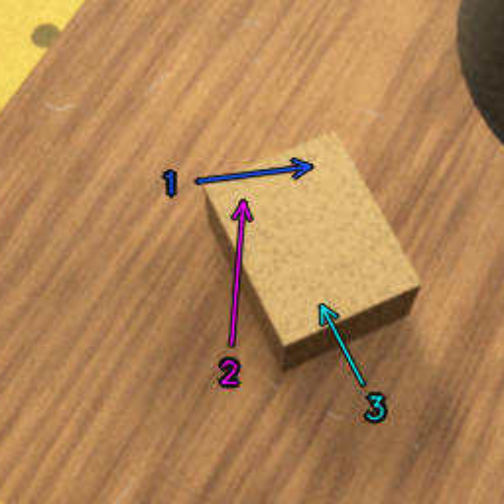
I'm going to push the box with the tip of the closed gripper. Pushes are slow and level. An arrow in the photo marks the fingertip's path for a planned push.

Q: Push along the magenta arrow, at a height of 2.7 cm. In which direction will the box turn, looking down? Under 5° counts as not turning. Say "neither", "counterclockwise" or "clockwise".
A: clockwise

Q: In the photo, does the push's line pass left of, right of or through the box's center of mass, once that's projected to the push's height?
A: Left of it

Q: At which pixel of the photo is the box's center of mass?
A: [308, 252]

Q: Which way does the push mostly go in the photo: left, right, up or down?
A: up

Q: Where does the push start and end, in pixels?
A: From [231, 344] to [243, 202]
